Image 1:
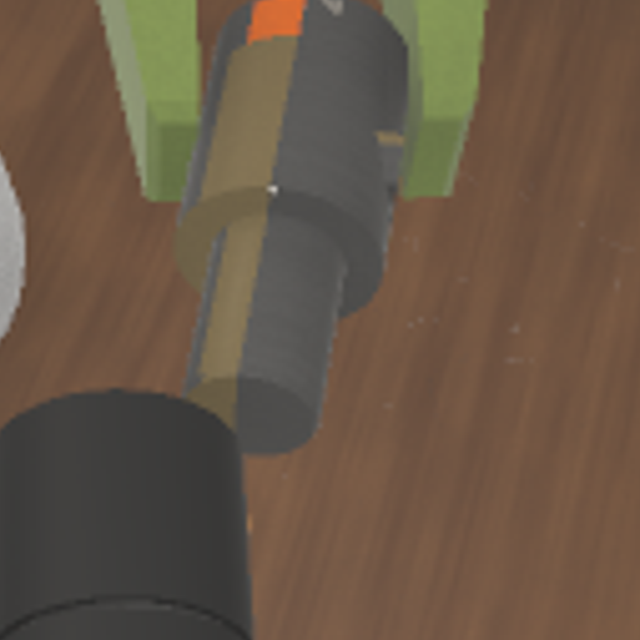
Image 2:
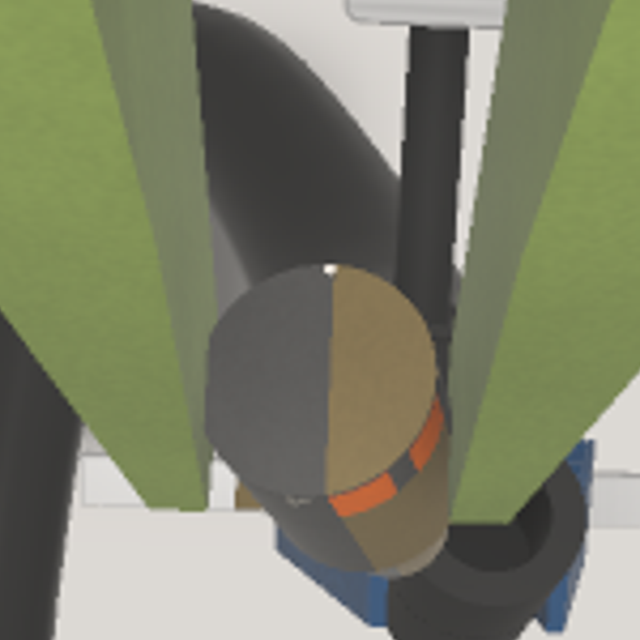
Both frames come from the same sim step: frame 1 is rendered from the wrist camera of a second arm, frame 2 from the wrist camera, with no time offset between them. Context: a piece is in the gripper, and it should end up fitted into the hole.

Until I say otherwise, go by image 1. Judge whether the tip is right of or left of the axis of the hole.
right
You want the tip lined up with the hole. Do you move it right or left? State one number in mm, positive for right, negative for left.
-11.8
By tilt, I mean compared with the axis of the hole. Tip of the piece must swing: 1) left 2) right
2
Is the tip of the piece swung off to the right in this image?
No.
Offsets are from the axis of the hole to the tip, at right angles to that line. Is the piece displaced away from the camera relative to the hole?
Yes
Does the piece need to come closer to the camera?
Yes.
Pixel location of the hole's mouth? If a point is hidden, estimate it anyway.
[115, 464]
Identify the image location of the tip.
[249, 417]
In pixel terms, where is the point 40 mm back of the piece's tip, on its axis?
[308, 92]
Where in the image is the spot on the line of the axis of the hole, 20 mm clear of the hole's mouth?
[110, 279]
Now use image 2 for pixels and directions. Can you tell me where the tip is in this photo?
[393, 523]
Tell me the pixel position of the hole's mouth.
[493, 514]
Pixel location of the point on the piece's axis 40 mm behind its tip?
[323, 395]
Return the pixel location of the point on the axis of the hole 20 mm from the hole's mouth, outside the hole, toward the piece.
[517, 460]
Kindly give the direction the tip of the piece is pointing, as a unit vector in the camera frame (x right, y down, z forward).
[0.18, 0.21, 0.96]
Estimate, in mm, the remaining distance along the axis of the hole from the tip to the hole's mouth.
7.1 mm
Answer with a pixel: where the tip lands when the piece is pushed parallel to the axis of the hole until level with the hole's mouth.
[389, 540]
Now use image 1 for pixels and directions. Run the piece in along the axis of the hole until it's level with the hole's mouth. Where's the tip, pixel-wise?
[253, 484]
